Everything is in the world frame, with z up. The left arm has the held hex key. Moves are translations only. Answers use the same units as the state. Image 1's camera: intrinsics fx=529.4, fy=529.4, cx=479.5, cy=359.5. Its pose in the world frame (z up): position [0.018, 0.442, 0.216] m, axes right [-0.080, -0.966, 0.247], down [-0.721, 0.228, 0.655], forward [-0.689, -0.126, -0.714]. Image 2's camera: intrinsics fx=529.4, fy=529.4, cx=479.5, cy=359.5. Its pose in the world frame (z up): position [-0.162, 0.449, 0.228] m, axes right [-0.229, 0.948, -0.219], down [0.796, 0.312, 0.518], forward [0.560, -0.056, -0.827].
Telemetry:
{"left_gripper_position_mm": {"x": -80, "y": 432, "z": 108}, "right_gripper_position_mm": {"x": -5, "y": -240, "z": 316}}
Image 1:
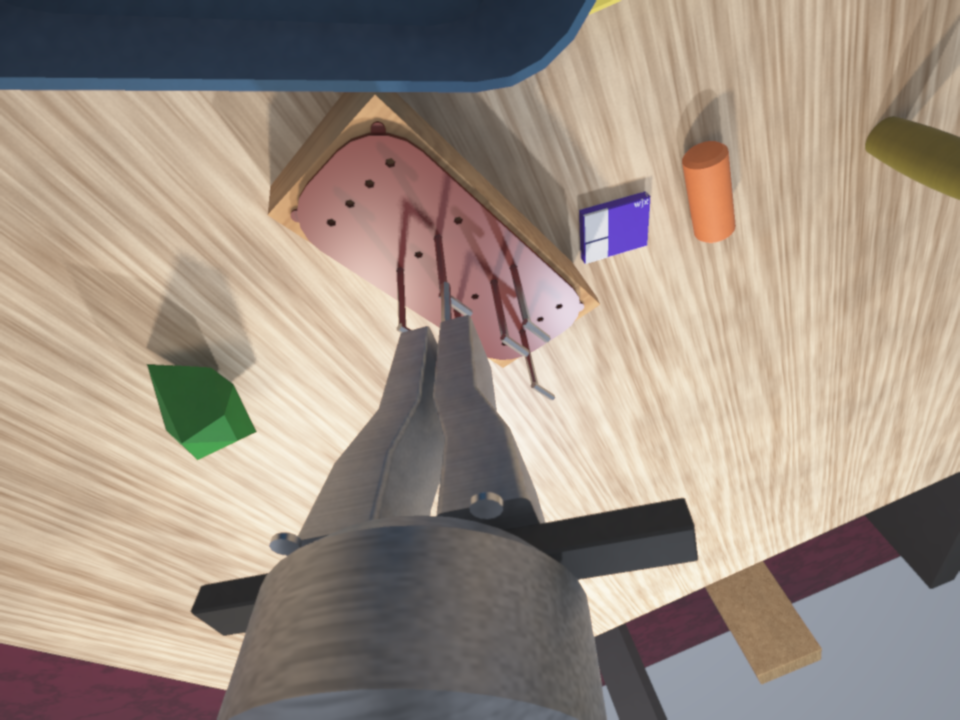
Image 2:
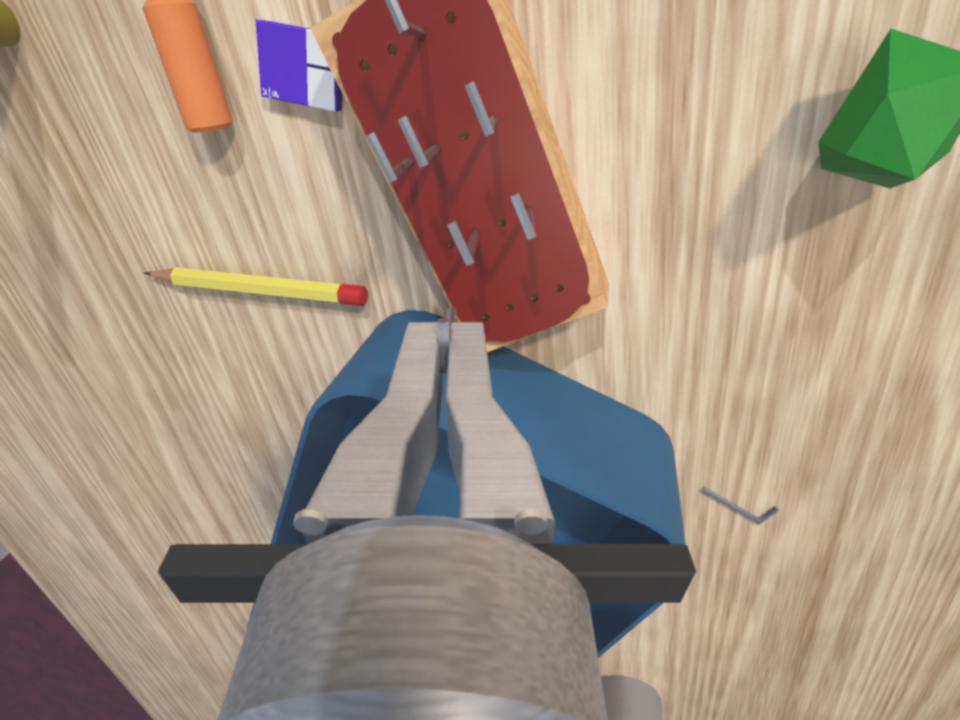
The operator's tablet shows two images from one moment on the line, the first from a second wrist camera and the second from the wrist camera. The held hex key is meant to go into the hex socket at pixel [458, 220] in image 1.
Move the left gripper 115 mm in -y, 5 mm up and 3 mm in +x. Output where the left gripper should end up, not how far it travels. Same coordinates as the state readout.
{"x": -77, "y": 317, "z": 113}
